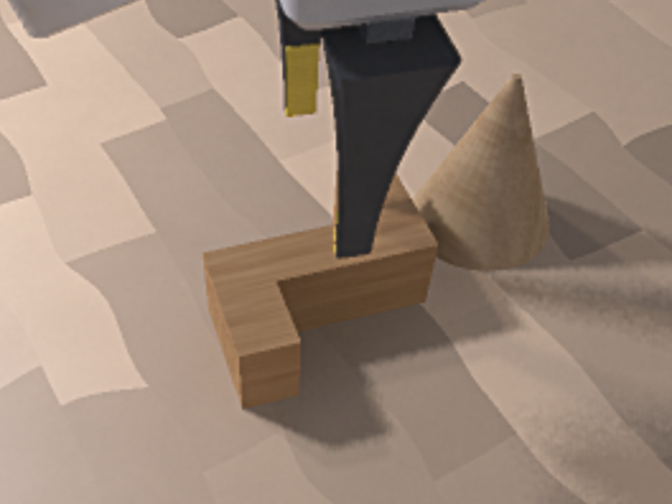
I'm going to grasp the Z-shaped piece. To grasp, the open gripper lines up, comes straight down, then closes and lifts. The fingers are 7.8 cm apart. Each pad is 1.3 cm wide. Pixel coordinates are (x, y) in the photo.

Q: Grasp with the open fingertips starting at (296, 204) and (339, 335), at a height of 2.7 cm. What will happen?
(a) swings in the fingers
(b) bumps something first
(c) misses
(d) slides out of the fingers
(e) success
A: e
